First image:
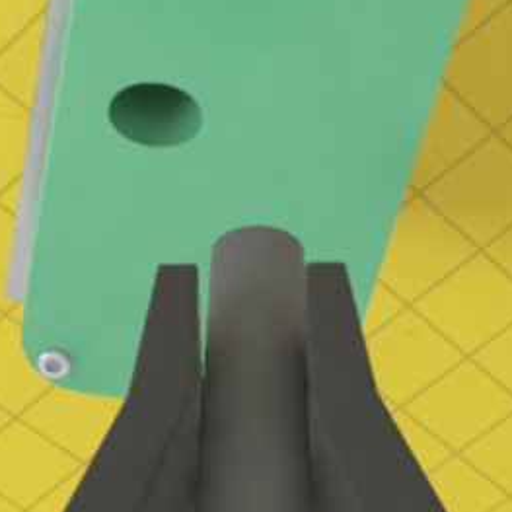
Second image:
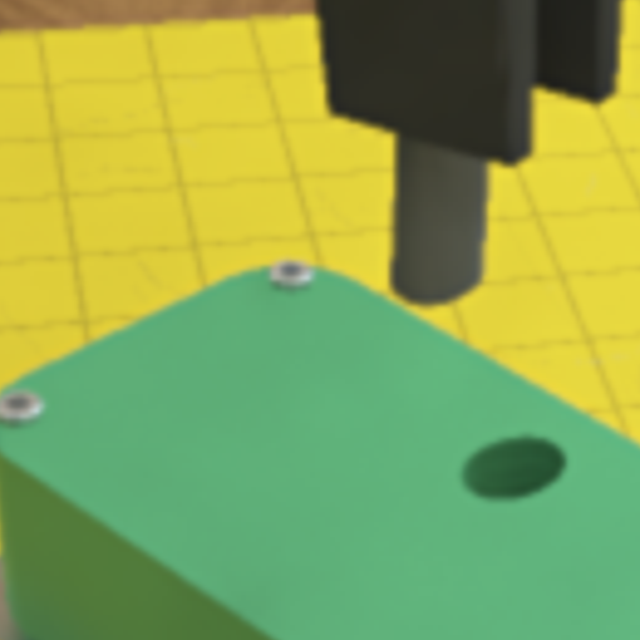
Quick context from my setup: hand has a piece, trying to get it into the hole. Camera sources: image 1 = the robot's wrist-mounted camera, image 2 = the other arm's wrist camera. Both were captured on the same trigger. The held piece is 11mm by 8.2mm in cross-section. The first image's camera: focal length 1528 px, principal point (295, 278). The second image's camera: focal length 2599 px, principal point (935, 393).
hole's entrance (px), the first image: (155, 115)
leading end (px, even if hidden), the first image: (258, 250)
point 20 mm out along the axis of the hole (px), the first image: (155, 196)
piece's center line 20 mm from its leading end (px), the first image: (255, 355)
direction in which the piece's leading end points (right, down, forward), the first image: [-0.01, -0.57, 0.82]
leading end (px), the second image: (436, 284)
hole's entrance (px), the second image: (514, 467)
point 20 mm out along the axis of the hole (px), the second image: (517, 313)
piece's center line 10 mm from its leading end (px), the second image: (441, 194)
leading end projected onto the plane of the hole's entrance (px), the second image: (436, 521)
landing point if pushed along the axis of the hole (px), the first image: (246, 125)

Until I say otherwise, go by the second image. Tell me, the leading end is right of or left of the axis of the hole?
left

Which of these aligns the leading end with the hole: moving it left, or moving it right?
right

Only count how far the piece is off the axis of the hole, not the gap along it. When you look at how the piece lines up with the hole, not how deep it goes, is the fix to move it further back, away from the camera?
Yes

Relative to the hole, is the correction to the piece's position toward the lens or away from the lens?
Away from the lens

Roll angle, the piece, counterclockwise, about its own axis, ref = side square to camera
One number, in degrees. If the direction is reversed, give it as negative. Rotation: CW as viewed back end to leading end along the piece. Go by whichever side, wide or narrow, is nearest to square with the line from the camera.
-31

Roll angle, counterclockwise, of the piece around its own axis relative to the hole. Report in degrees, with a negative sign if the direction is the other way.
13

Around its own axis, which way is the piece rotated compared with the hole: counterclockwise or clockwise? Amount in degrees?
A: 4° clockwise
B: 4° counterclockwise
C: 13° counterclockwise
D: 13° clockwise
C

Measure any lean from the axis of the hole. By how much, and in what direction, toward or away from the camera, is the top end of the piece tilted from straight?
3° away from the camera

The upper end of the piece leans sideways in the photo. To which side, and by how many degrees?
Right, 2°

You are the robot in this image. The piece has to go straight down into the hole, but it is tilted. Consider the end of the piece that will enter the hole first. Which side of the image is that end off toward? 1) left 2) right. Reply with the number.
1

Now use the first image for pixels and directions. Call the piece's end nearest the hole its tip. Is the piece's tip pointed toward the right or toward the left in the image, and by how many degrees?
Toward the right, 4°

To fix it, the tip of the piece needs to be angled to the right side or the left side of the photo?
It needs to be angled to the left side.
